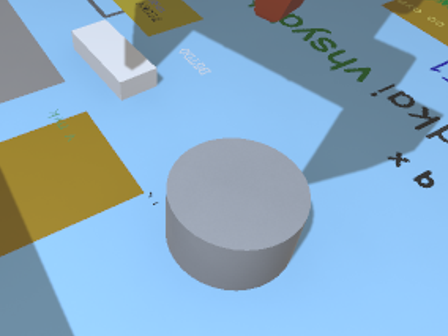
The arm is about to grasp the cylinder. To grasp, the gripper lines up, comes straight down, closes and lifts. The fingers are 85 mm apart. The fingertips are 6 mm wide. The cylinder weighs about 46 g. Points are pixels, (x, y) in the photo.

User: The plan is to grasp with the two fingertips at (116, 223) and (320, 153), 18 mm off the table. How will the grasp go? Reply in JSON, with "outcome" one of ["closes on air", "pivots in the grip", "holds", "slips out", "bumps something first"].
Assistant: {"outcome": "holds"}
